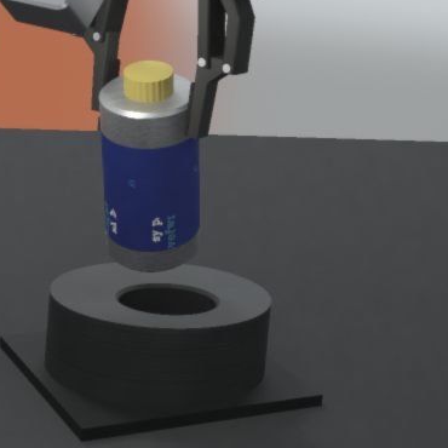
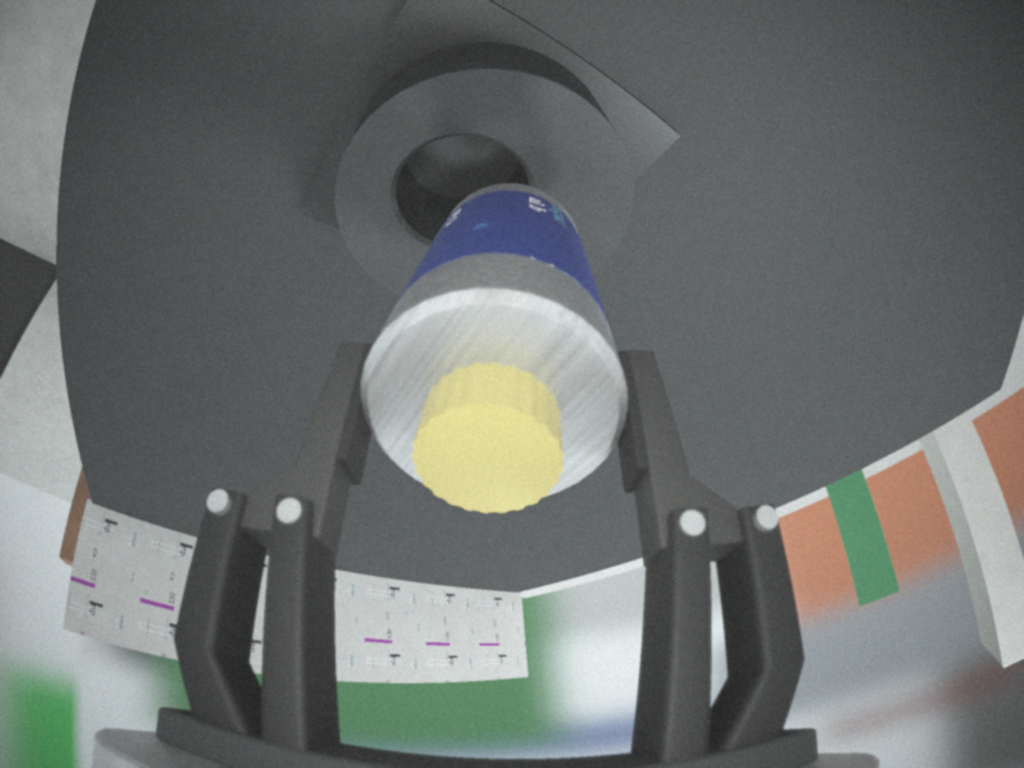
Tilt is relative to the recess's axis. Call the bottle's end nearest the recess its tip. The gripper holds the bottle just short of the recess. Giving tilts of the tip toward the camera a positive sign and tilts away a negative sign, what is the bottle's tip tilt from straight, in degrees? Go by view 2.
-20.6°
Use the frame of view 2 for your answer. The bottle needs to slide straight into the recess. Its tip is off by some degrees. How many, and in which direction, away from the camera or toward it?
20.6 degrees, away from the camera.
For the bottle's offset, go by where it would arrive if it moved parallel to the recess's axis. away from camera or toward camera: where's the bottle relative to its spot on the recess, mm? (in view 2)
away from camera, 9.3 mm
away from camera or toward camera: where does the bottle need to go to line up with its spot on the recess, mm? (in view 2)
toward camera, 9.3 mm
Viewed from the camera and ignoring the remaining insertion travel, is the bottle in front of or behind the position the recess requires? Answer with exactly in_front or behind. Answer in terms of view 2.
behind
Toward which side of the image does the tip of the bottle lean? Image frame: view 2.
Right
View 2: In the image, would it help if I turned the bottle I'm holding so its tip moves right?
No
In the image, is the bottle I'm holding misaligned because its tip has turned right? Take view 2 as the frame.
Yes
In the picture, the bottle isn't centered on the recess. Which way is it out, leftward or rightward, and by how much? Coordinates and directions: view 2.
Rightward, 17.4 mm
